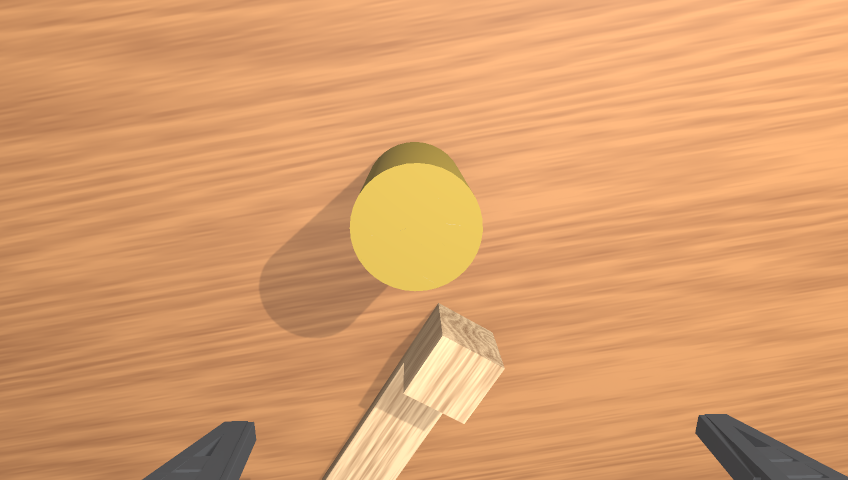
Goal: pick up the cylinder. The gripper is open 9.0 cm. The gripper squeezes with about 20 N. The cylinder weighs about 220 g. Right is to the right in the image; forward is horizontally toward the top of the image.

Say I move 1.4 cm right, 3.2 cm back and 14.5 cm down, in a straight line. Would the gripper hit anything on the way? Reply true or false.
false
